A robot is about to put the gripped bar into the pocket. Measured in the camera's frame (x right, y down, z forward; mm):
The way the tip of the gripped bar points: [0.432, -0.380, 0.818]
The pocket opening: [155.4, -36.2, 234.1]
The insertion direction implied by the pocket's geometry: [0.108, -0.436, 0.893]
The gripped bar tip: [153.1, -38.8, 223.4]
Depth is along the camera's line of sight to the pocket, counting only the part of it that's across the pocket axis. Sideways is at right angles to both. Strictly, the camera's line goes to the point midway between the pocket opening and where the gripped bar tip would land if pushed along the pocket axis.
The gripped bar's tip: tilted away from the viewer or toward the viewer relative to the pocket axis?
away
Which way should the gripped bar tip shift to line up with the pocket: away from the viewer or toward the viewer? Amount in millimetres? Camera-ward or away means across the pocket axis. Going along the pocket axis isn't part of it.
away, 4.4 mm
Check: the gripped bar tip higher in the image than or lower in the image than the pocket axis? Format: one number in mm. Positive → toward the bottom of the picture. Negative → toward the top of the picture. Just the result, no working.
-5.6
